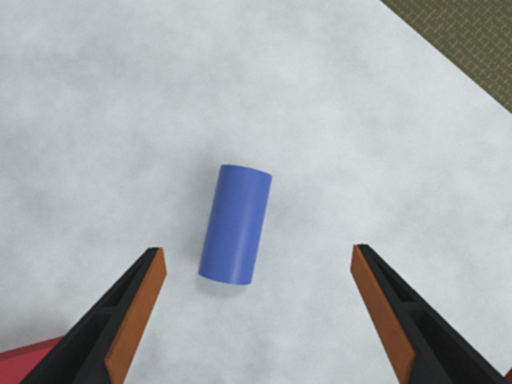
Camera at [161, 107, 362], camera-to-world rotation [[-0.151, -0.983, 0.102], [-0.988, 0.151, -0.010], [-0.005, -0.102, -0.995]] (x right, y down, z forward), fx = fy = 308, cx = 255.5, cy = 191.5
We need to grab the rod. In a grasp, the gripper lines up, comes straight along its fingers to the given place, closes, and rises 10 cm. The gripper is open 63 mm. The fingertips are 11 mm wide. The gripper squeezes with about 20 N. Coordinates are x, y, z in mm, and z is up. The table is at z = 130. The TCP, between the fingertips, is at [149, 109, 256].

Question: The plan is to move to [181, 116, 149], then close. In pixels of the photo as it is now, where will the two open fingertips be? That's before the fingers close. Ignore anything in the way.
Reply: [195, 197] and [286, 195]

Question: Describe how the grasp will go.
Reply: It's held firmly, and lifts cleanly.
